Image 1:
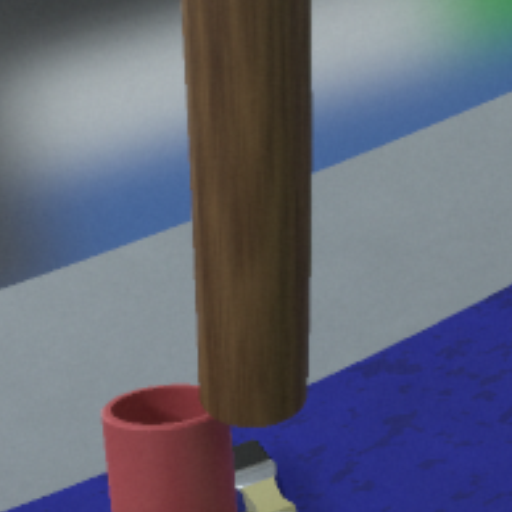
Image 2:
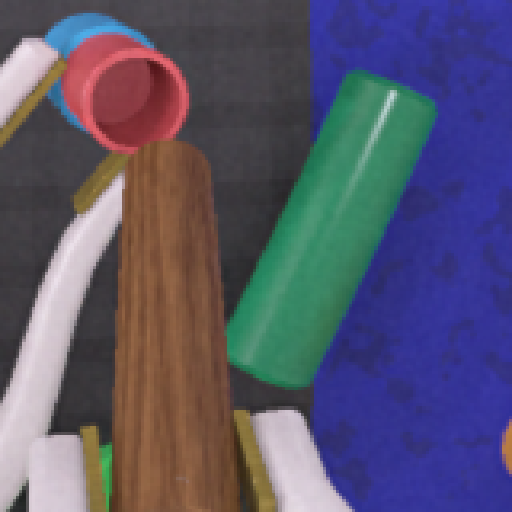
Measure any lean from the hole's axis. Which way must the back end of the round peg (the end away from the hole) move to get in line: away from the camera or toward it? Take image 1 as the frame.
Away from the camera
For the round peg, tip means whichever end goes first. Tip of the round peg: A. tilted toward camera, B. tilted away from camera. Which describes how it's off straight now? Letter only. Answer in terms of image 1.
B
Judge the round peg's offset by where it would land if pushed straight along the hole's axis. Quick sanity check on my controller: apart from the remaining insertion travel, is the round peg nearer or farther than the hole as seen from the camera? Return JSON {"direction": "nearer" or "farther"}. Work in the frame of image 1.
{"direction": "nearer"}
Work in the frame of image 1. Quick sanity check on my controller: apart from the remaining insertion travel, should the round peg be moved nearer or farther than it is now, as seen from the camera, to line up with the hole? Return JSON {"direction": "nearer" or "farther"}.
{"direction": "farther"}
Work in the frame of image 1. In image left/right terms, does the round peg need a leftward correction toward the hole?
Yes
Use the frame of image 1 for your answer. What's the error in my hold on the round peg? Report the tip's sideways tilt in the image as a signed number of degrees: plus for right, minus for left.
-2°
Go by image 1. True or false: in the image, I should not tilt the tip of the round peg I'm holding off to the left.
True
